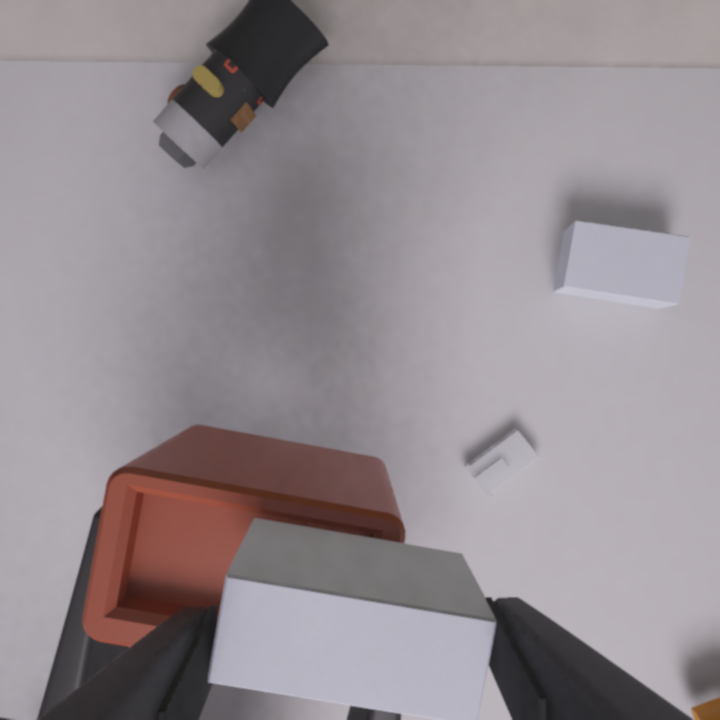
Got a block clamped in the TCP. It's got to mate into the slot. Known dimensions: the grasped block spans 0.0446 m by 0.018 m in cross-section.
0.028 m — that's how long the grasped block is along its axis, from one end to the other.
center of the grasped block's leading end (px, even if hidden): (351, 576)
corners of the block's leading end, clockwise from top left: (256, 519), (459, 554), (444, 632), (242, 598)
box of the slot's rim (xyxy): [112, 493, 373, 652]
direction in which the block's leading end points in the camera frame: [-0.02, -0.03, 1.00]
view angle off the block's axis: 24°
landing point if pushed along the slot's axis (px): (351, 571)
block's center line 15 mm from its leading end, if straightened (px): (351, 612)
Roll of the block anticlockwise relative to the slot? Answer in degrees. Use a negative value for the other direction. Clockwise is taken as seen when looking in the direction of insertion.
0
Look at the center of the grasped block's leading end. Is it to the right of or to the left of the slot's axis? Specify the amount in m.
0.0227 m right
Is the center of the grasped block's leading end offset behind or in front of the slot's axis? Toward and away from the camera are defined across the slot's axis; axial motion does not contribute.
in front
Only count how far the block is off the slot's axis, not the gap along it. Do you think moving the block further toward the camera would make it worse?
Yes
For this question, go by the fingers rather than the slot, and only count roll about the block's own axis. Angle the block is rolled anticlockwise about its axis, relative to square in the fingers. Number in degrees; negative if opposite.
-11
